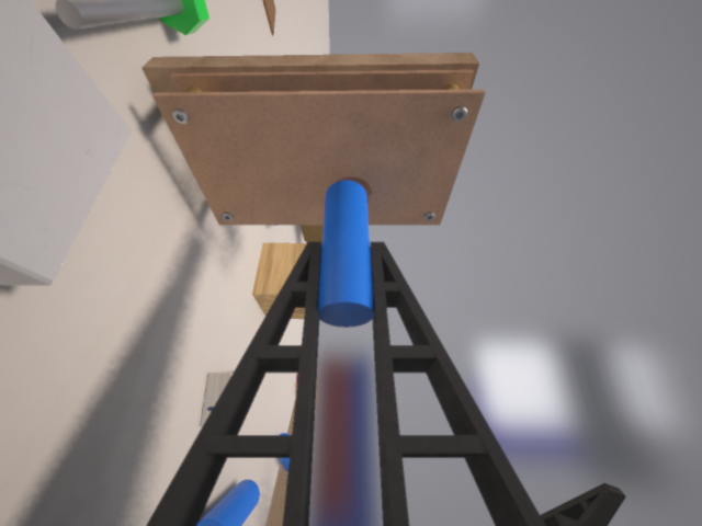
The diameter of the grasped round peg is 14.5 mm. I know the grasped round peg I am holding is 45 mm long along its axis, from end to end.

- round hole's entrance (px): [351, 193]
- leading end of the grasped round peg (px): [345, 197]
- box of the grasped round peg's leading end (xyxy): [325, 180, 366, 212]
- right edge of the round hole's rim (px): [371, 193]
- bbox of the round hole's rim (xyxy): [330, 176, 371, 208]
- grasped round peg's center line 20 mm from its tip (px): [345, 240]
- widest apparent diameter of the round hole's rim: 41 px
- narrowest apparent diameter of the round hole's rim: 32 px
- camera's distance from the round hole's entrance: 10.9 cm
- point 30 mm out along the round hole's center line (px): [350, 259]
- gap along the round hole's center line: 3.8 mm
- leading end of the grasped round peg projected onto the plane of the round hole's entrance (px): [346, 190]
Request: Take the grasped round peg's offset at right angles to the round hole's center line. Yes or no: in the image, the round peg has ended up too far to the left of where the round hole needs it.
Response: Yes
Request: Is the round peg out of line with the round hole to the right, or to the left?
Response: left
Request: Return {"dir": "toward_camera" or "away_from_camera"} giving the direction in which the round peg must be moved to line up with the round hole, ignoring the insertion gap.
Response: {"dir": "away_from_camera"}
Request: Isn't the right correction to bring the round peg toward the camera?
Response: No
